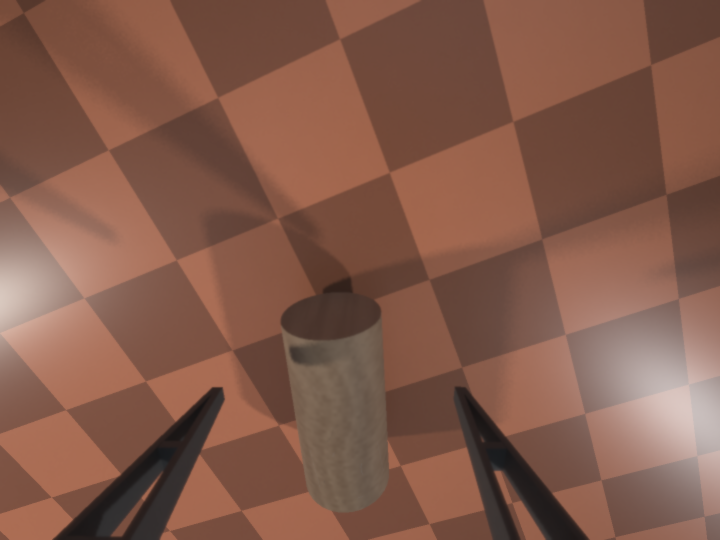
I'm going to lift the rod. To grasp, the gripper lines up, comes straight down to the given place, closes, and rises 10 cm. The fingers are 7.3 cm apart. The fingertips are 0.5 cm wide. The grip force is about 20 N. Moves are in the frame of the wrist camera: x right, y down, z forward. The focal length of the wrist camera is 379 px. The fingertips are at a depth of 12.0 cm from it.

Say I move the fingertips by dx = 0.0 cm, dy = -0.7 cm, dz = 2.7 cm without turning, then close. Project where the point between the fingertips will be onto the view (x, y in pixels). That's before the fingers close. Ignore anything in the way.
(341, 351)

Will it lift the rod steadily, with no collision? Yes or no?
Yes
